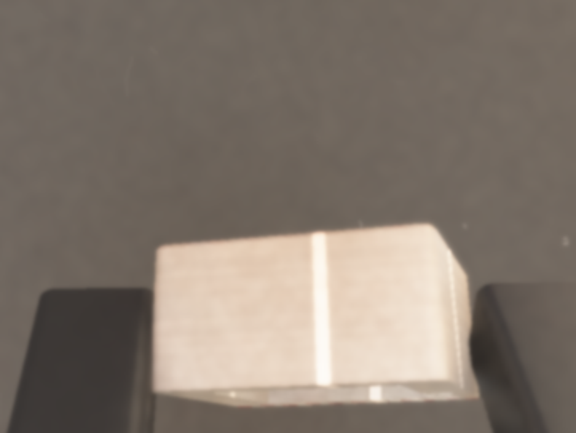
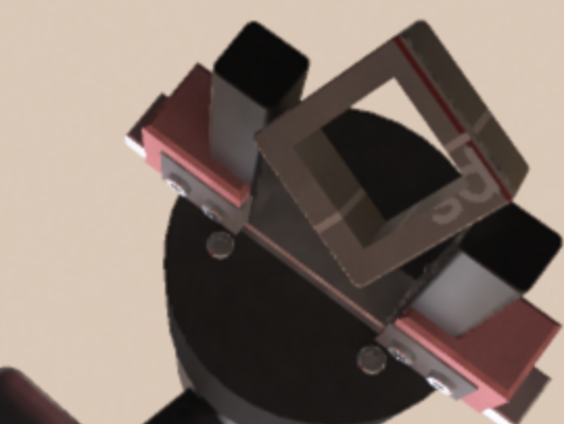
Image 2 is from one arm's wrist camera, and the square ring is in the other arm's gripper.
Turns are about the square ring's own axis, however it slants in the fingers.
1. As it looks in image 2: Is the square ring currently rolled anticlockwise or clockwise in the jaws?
clockwise
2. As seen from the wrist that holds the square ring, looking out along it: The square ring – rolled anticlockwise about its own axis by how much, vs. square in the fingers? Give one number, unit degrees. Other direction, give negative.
21
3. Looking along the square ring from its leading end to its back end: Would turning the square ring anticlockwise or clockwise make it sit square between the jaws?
anticlockwise
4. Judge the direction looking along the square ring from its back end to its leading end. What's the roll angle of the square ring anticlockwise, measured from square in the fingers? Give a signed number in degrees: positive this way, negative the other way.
21
